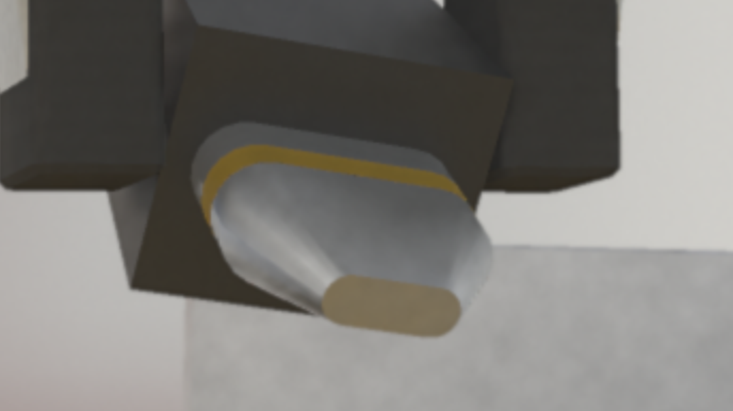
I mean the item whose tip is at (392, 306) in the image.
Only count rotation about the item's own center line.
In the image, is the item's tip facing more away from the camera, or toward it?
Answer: toward
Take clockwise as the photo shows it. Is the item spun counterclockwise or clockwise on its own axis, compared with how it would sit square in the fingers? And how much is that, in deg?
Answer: 8° clockwise
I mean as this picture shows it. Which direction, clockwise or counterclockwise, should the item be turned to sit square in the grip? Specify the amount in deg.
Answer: 8° counterclockwise
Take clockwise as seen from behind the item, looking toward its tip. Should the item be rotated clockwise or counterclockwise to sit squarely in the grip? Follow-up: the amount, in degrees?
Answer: 8° clockwise
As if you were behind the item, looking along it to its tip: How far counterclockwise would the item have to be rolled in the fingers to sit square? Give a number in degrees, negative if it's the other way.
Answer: -8
